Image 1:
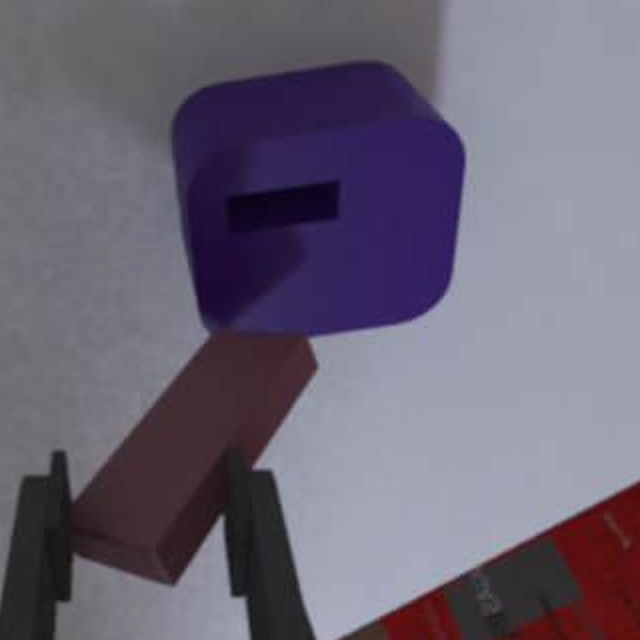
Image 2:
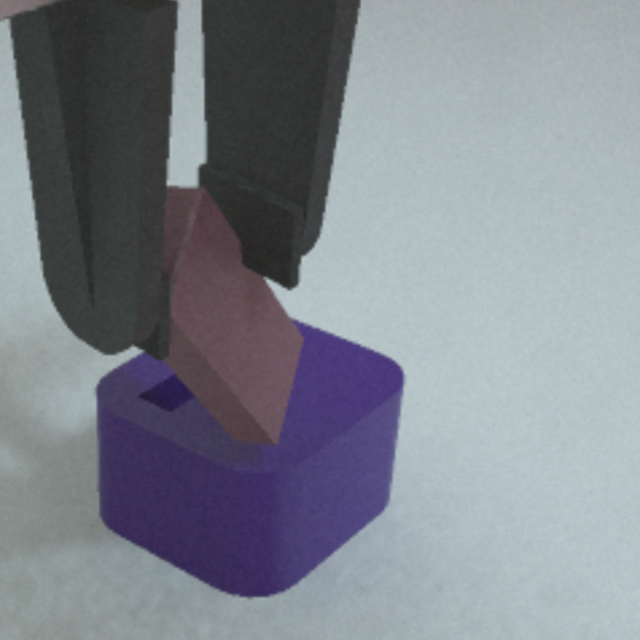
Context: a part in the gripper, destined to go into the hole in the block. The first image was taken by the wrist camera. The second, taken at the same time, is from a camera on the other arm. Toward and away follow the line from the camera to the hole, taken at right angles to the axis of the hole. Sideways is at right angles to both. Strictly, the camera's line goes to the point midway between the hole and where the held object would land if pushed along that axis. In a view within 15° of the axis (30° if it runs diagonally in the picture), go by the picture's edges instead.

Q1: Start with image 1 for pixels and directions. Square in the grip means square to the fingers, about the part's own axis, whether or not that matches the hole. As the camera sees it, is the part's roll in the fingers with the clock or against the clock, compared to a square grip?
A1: against the clock
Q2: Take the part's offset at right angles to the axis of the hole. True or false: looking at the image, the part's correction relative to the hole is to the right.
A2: True
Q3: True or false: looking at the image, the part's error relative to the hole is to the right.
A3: False
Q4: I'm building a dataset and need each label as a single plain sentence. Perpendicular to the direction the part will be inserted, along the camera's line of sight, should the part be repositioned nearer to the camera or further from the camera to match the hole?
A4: It should be repositioned nearer to the camera.
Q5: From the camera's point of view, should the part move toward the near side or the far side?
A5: Toward the near side.
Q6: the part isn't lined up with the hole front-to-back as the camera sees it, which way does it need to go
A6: forward, toward the camera
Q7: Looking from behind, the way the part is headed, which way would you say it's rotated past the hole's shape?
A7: Counterclockwise.
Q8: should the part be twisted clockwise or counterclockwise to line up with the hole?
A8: clockwise
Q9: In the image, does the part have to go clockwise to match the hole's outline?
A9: Yes.
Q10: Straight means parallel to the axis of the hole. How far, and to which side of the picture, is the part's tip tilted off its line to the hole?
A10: 38° to the right
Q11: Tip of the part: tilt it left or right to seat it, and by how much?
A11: Left by 38°
